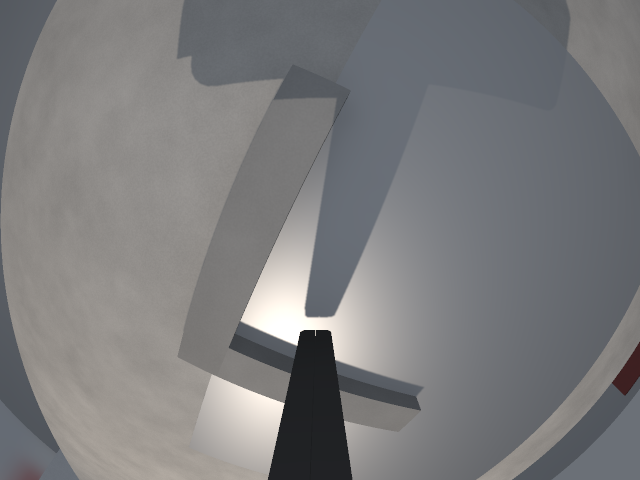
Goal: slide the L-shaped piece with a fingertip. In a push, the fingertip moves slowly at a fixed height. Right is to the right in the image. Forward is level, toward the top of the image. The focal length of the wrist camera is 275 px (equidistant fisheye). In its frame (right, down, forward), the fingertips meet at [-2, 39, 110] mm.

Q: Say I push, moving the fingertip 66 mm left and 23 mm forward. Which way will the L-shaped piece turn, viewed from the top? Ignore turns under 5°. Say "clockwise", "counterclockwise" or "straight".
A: straight
